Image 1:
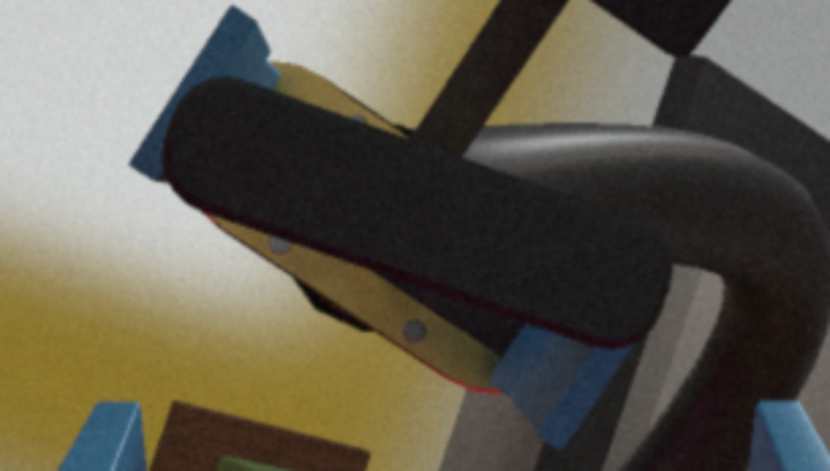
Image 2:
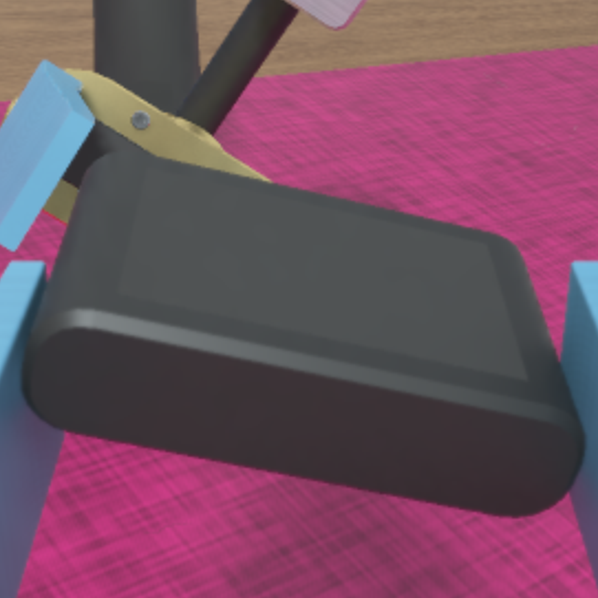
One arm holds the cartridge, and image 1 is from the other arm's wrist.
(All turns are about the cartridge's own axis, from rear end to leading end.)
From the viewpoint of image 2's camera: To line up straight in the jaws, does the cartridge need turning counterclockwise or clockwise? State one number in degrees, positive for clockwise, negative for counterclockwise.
-15

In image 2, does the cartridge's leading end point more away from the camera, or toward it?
away

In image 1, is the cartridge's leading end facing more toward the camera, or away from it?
toward

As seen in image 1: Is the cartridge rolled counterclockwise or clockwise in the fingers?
counterclockwise
